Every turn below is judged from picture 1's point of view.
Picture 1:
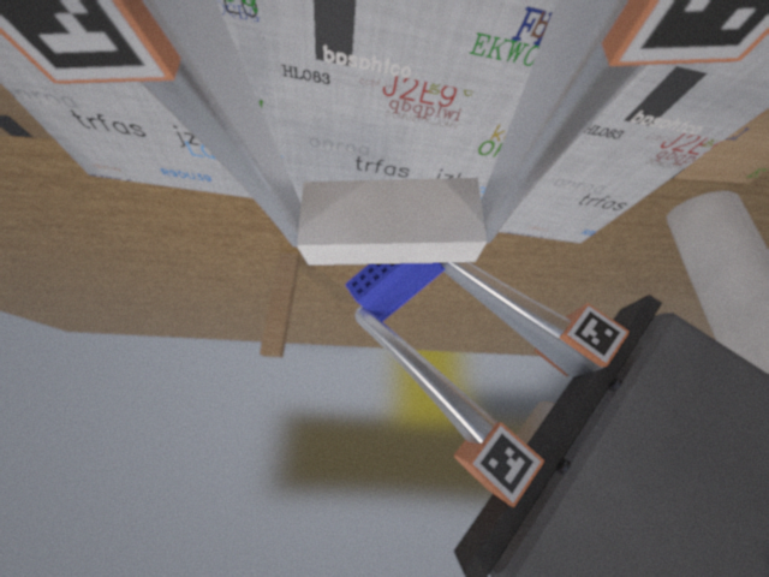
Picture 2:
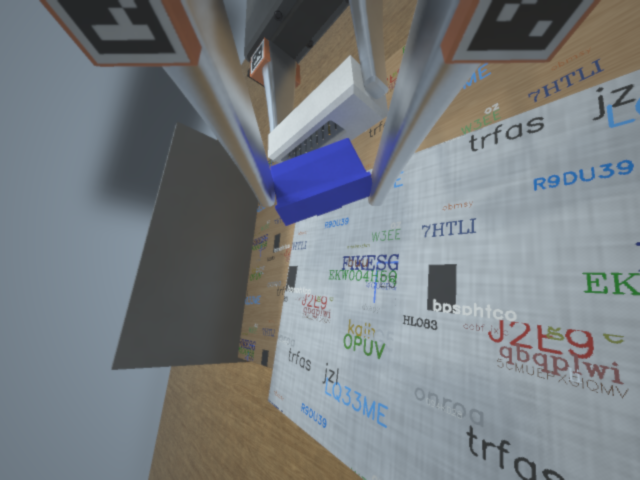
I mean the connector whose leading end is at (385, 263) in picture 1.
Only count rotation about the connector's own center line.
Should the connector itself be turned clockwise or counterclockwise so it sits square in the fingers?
Counterclockwise
